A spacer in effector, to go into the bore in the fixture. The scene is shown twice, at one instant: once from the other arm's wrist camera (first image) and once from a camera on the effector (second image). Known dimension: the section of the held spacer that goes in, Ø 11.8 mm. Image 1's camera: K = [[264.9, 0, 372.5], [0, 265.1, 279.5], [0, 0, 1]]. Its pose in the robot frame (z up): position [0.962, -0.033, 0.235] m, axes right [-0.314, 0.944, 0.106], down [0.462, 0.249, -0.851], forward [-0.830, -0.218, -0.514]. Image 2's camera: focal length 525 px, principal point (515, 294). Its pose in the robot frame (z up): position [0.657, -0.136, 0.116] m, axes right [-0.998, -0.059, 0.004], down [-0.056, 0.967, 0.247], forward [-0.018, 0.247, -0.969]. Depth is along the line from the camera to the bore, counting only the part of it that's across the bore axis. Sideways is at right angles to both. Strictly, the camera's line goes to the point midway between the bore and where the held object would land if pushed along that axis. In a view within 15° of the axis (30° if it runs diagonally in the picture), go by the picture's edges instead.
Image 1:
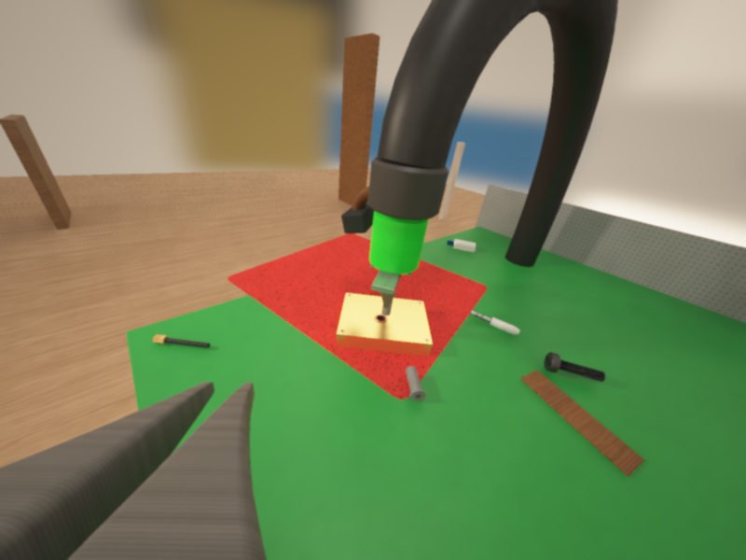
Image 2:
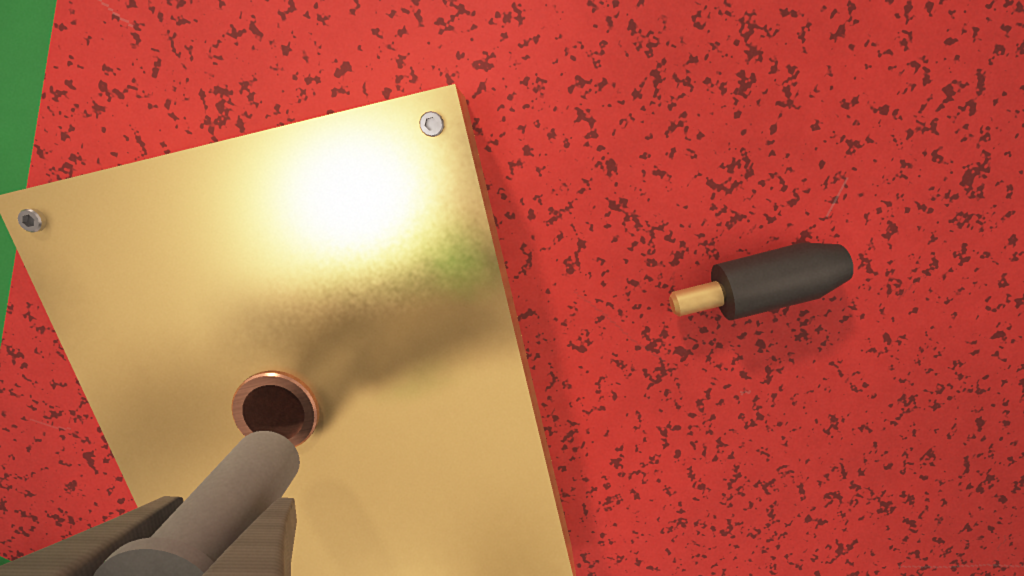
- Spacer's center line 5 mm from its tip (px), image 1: (386, 309)
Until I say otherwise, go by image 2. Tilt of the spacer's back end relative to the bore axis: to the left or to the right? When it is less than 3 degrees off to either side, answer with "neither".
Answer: neither
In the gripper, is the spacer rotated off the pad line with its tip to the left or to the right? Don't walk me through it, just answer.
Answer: Left
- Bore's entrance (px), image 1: (380, 318)
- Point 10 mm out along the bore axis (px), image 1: (381, 311)
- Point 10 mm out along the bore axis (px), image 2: (248, 439)
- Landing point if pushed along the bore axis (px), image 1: (385, 318)
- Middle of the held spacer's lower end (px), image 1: (386, 313)
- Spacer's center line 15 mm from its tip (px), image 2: (225, 512)
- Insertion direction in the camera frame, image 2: [0.00, -0.25, 0.97]
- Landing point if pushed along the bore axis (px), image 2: (286, 436)
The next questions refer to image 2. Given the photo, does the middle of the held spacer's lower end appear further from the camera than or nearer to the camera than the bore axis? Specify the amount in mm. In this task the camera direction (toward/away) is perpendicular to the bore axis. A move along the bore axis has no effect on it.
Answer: Further, 2 mm
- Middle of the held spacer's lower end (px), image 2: (267, 459)
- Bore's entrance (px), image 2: (273, 413)
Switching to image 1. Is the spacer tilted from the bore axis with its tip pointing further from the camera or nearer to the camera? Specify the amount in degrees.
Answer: Nearer, 1 degree
